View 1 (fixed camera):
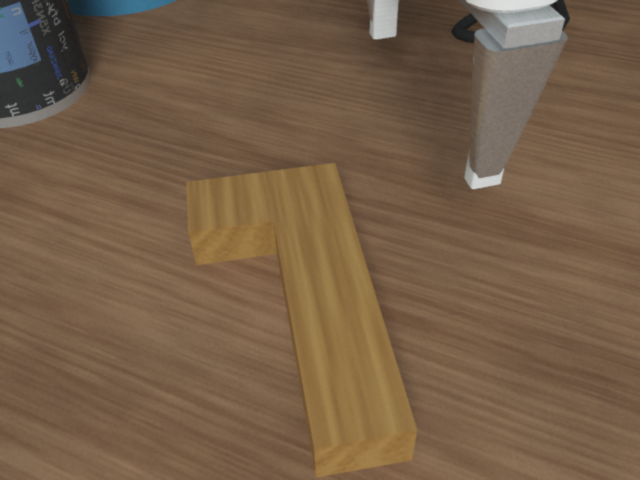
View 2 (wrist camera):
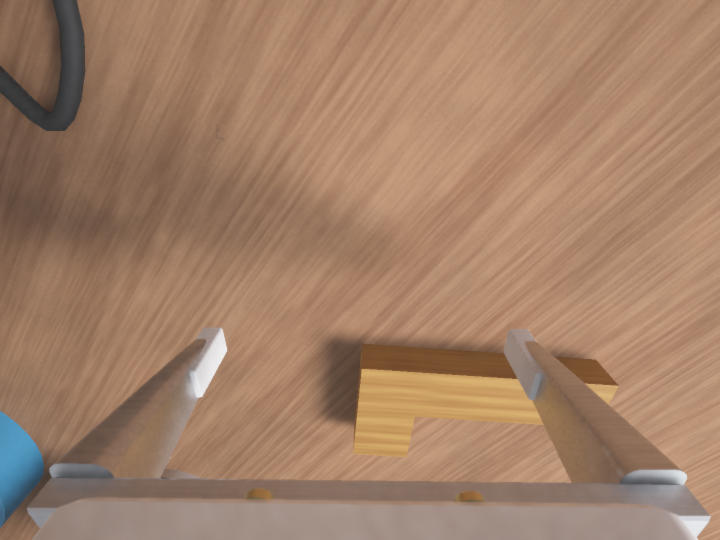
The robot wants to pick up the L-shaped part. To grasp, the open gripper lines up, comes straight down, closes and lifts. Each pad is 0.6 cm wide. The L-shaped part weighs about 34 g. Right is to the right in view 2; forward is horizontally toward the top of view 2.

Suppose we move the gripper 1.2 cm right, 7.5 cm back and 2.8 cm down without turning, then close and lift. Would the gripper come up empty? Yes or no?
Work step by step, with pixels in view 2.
Open fingertips: (298, 427) and (479, 428)
Their height above the table: 1.0 cm
Way in: clear.
The fingers overlap it by 0.6 cm from their tips.
Width at the pads: 2.5 cm
Once gripped, the pads press on it head-on.
Weight: about 34 g
Center of mass: (457, 393), 3.9 cm horizontally from the middle of where it's gripped
The pads can hold that.
Answer: No

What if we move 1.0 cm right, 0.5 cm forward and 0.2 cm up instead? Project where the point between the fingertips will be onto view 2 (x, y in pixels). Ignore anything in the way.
(398, 330)
